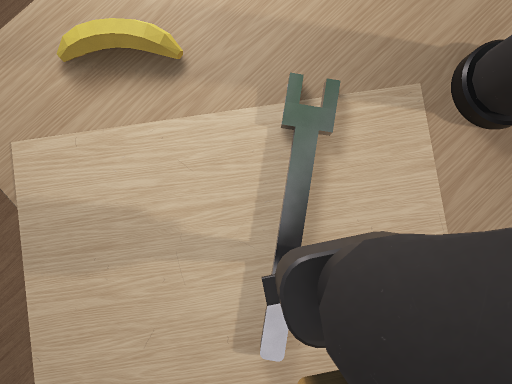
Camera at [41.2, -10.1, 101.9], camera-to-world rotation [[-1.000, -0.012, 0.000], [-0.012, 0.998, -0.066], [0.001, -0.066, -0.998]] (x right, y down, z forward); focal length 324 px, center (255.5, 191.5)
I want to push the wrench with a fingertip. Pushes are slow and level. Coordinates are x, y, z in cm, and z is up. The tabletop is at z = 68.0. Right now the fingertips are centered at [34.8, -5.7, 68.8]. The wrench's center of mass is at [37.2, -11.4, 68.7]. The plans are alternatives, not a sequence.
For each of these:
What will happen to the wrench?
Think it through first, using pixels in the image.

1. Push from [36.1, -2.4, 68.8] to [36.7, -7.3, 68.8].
Center of mass: [295, 201]
Path: [306, 290] to [299, 241]
Looking along the push, its line passes 0.1 cm left of the center of mass.
That leaves almost no lever to turn it.
Answer: It slides along with almost no turn.

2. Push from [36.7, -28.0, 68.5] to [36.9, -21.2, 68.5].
Center of mass: [295, 201]
Path: [300, 45] to [297, 107]
The line of the push goes through the center of mass.
That leaves almost no lever to turn it.
Answer: It slides along with almost no turn.

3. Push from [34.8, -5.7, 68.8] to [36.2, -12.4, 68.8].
Center of mass: [295, 201]
Path: [318, 257] to [304, 191]
Looking along the push, its line passes 1.1 cm right of the center of mass.
The fingertip meets that side 69° from head-on, so it slides along it, and the force ends up near the center of mass.
Answer: It slides along with almost no turn.
